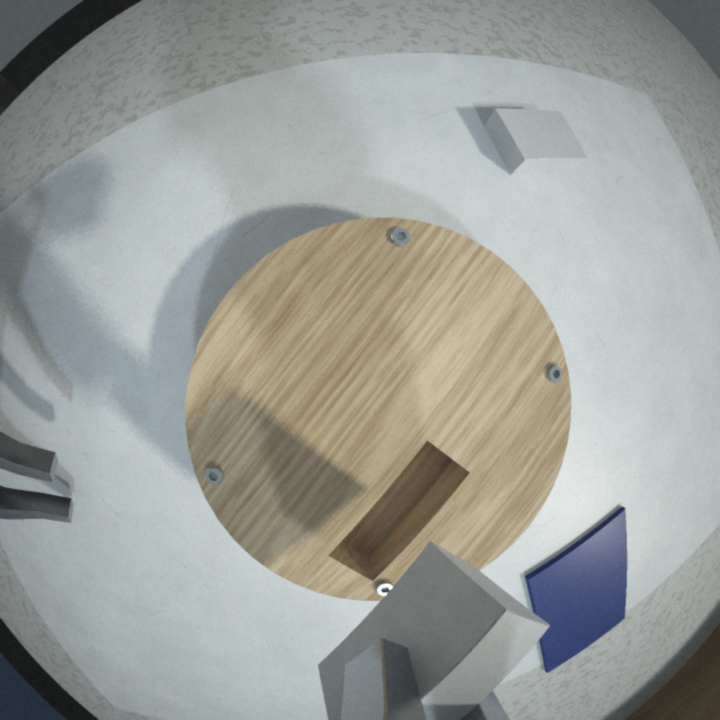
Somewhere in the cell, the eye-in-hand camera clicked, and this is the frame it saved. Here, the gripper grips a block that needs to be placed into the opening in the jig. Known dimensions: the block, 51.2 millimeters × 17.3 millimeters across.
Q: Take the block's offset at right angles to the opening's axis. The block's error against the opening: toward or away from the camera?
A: Away
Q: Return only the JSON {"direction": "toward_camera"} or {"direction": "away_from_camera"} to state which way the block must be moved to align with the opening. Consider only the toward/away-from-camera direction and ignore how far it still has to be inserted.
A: {"direction": "toward_camera"}
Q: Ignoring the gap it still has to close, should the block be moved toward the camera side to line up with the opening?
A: Yes
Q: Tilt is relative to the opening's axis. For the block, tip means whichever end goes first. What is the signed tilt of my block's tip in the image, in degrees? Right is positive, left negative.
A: -10°
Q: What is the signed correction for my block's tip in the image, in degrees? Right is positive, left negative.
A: 10°
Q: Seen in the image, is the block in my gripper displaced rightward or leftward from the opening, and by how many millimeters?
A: Leftward, 10.5 mm
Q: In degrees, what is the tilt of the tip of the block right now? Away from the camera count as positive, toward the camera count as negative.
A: +3°
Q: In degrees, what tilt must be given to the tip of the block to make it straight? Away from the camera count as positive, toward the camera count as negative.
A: -3°
